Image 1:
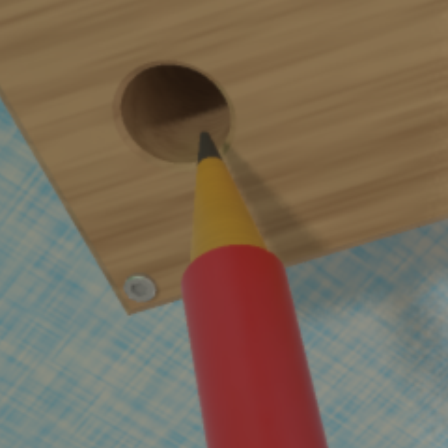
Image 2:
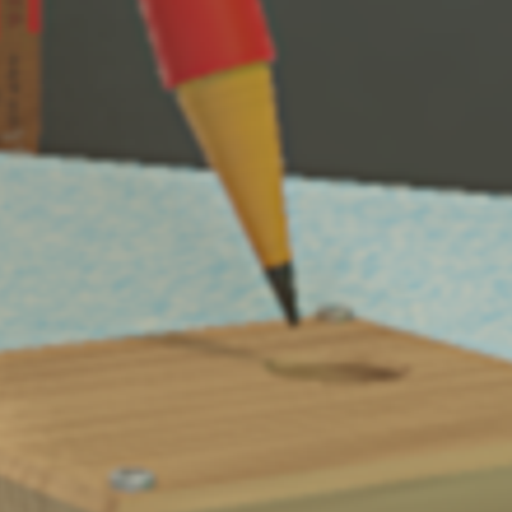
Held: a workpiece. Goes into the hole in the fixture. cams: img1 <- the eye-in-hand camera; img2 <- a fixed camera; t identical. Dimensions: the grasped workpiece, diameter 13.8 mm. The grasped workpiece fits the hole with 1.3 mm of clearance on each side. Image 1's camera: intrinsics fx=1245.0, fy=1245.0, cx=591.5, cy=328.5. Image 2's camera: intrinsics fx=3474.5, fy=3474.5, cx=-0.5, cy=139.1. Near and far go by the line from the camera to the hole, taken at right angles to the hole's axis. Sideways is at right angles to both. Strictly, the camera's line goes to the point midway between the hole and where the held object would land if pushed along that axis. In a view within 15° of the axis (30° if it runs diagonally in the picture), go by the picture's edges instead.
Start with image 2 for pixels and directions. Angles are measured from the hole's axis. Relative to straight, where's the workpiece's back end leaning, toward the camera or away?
It's leaning away from the camera.
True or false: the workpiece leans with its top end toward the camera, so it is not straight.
False
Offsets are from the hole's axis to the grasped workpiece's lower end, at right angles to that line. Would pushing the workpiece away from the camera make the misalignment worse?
No
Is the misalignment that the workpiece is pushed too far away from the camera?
No
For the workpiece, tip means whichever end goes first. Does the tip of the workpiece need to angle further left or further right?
Further left
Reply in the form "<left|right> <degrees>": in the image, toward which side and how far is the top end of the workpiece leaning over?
left 18
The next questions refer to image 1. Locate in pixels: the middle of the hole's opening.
(175, 117)
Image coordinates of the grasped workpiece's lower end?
(204, 134)
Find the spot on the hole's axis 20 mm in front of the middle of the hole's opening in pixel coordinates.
(149, 173)
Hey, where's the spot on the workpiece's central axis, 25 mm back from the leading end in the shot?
(227, 247)
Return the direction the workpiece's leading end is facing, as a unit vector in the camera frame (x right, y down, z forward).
[-0.32, -0.72, 0.62]
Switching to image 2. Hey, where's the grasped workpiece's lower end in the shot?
(295, 327)
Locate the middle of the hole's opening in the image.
(336, 367)
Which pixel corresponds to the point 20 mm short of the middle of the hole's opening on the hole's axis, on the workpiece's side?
(340, 205)
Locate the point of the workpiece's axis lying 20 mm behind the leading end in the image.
(249, 169)
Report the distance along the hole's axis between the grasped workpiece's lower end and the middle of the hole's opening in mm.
5.1 mm
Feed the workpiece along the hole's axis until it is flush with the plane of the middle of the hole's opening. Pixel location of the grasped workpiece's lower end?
(294, 368)
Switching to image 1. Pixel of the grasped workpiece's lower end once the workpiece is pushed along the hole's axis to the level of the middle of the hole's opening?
(209, 121)
